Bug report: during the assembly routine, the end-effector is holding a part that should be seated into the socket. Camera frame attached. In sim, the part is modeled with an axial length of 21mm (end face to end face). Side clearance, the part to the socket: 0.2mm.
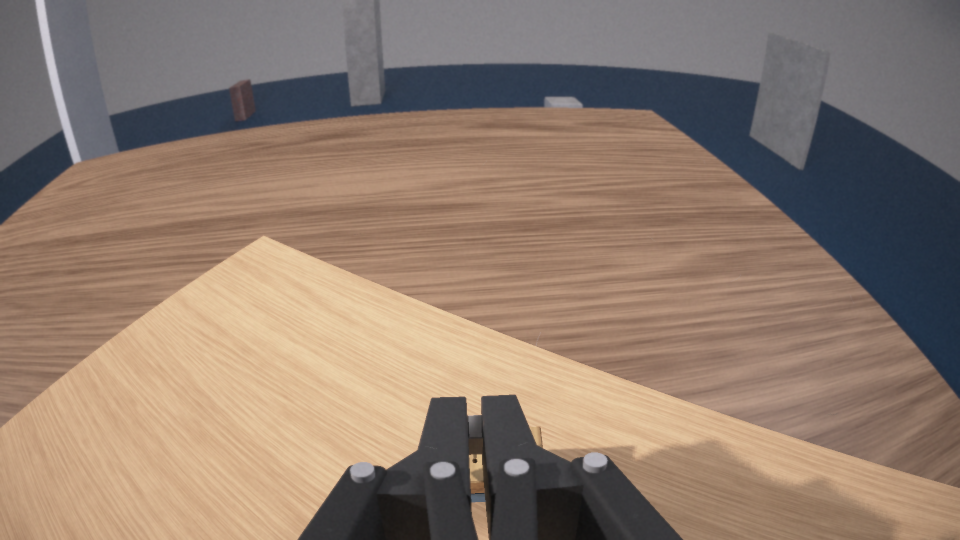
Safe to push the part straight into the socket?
Yes. It's lined up and straight, so slide it straight in.
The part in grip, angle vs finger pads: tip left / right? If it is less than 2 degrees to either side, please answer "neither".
neither
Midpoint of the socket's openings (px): (474, 456)
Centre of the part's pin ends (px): (474, 453)
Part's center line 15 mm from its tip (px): (475, 434)
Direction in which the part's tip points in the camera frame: [-0.01, 0.65, 0.76]
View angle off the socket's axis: 18 degrees
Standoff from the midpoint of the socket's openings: 3.2 mm
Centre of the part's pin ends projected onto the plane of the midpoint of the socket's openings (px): (474, 456)
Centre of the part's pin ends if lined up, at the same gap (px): (474, 453)
